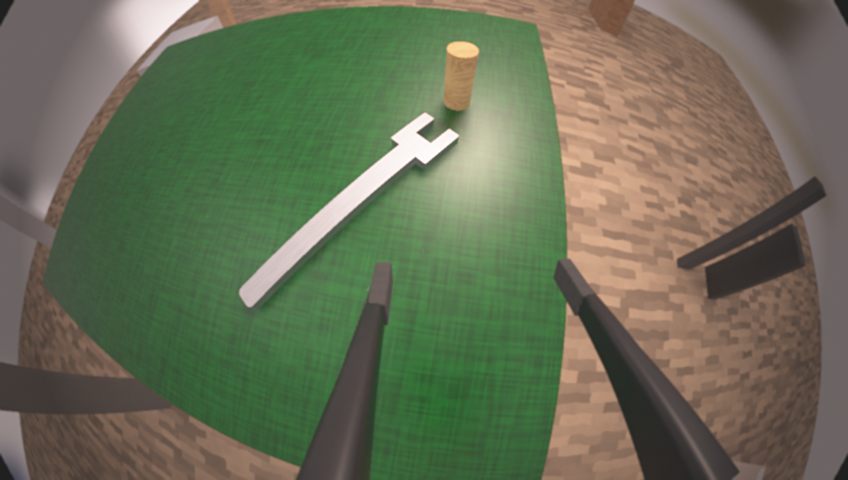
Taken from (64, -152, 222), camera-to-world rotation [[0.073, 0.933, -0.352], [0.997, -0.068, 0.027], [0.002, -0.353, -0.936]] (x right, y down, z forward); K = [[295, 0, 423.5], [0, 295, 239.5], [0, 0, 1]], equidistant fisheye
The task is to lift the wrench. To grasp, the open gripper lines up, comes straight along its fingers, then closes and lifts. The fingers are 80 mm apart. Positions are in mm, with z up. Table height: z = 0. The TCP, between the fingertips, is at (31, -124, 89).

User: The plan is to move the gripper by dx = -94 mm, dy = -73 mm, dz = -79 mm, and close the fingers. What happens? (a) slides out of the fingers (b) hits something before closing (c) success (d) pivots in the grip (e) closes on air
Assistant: a

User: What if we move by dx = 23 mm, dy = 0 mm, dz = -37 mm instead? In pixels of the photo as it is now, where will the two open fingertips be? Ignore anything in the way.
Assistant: (401, 327) and (536, 322)

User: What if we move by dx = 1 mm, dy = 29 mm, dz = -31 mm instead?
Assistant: (449, 283) and (575, 278)
